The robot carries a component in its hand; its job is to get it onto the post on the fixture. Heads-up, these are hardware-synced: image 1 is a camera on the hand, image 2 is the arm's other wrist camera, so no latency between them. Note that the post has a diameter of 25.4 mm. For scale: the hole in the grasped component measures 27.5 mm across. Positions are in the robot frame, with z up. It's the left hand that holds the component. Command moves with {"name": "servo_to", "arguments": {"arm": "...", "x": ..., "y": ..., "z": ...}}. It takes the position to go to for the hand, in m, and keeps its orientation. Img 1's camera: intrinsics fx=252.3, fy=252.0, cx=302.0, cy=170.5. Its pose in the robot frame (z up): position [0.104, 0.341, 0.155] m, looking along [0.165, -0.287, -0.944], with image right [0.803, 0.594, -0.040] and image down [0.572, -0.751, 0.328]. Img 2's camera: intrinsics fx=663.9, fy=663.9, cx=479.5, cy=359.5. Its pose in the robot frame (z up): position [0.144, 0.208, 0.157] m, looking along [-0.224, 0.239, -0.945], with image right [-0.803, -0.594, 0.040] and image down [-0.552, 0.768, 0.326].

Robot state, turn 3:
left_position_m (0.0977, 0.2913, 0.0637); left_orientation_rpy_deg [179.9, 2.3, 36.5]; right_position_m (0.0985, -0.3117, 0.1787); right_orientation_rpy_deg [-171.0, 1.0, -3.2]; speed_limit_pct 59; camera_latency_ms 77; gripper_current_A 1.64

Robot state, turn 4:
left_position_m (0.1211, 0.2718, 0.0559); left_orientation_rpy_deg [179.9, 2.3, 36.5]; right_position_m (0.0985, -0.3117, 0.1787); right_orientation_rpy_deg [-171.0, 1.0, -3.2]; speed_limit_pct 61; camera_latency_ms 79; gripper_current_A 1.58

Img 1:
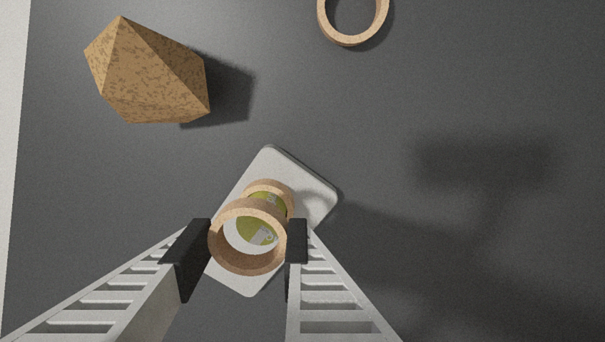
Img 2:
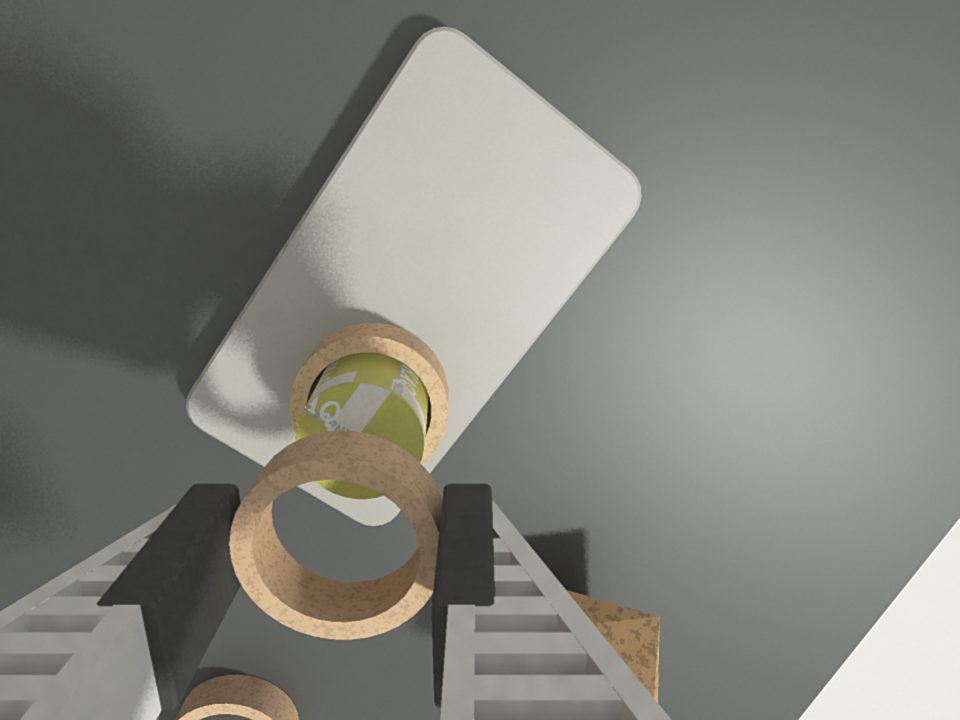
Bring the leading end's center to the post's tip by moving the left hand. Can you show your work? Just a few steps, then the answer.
Now at (0.1211, 0.2718, 0.0559)
Move by (0.0039, -0.0060, -0.0156)
x: 0.1211 + 0.0039 = 0.1250
y: 0.2718 - 0.0060 = 0.2658
z: 0.0559 - 0.0156 = 0.0403
Answer: {"name": "servo_to", "arguments": {"arm": "left", "x": 0.1250, "y": 0.2658, "z": 0.0403}}

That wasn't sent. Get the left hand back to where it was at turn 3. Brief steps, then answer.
Now at (0.1211, 0.2718, 0.0559)
Move by (-0.0234, 0.0195, 0.0078)
x: 0.1211 - 0.0234 = 0.0977
y: 0.2718 + 0.0195 = 0.2913
z: 0.0559 + 0.0078 = 0.0637
Answer: {"name": "servo_to", "arguments": {"arm": "left", "x": 0.0977, "y": 0.2913, "z": 0.0637}}
